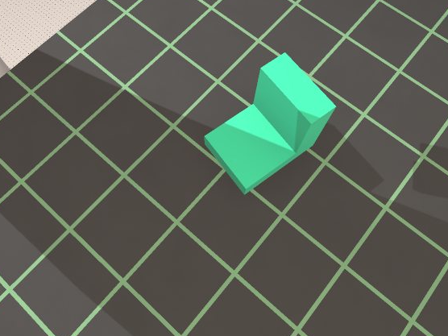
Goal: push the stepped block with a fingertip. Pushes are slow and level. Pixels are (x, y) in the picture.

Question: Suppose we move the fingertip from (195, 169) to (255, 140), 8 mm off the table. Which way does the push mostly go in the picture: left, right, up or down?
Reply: right

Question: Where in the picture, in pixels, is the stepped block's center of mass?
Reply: (274, 123)

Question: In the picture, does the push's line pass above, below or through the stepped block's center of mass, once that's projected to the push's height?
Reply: Through it

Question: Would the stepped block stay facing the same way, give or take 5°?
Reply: Yes.
